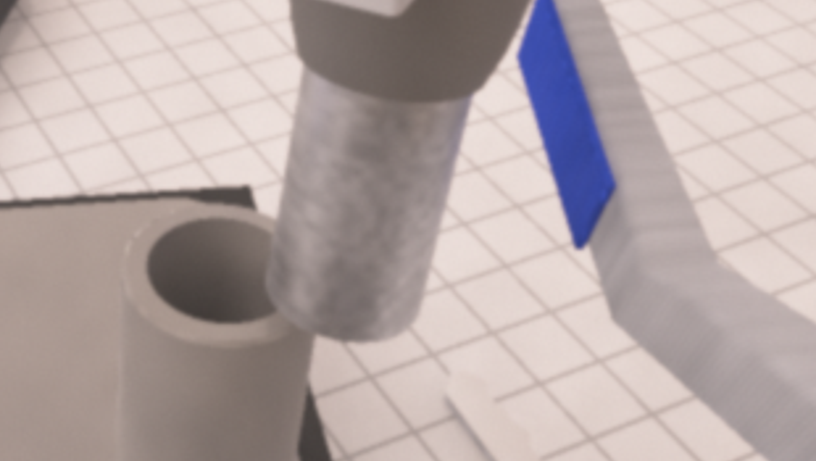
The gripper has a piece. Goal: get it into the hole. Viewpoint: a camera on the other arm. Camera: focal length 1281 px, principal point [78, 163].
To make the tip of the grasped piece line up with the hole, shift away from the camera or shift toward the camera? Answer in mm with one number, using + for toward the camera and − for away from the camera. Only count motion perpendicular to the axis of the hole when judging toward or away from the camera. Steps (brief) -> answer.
Lower end at [341, 298], hole at [222, 268]
Gap along the axis ≈ 1.3 mm
Pushed straight in, it lands at [339, 308]
Its miss has a component of 22.2 px toward the camera
Scale that way ≈ 8.06 px/mm
Offset = 22.2 / 8.06 = 2.8 mm
=> -2.8
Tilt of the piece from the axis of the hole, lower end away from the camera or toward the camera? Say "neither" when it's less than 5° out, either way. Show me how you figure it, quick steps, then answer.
If it were straight, the piece would be seen about 46° from end-on
It's seen about 56° from end-on
Its upper end leans 56 - 46 = 10° away from the camera, so its lower end points toward the camera
=> Toward
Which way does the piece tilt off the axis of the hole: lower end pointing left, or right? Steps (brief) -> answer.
Lower end at [341, 298]
20 mm back along its center line: [385, 87]
If it were straight, that would be at [375, 111]
The difference has a component of 8.8 px right
At about 13.4 px/mm, that's 8.8 / 13.4 = 0.7 mm
Its upper end leans asin(0.7 / 20) = 2° that way, so its lower end points left
=> Left
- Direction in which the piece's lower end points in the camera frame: [-0.07, 0.87, 0.49]
